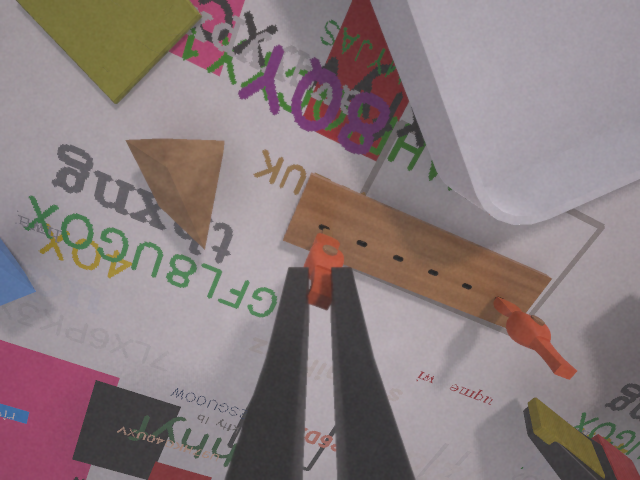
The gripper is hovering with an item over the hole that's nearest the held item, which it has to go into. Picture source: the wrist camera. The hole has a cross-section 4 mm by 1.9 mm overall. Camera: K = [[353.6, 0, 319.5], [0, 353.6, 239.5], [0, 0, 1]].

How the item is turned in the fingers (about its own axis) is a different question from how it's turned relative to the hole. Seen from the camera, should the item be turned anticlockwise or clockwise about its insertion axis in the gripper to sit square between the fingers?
Anticlockwise
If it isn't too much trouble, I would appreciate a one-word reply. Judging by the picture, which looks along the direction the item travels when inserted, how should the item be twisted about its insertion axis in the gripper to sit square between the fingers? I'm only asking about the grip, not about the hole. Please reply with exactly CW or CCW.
CCW
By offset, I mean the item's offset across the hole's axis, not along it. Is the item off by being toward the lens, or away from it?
Away from the lens, 1.2 mm.
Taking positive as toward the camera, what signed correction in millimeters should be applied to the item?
+1.2 mm
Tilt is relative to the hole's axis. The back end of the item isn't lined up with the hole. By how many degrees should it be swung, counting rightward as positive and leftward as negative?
+5°
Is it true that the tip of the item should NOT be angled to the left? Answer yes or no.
no
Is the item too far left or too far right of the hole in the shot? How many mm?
Right, 1.1 mm
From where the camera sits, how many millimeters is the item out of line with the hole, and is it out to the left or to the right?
1.1 mm, to the right
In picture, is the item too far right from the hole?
Yes
